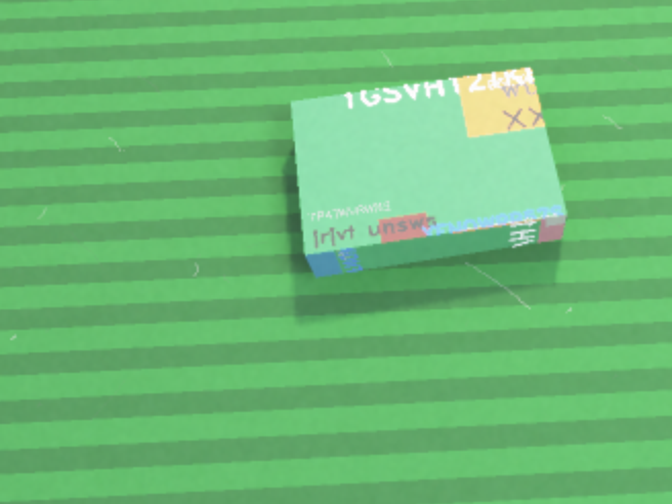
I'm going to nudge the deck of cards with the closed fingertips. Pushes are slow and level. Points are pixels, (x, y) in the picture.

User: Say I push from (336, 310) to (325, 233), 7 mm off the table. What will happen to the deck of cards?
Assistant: It slides, and turns clockwise by about 20° (seen from above).
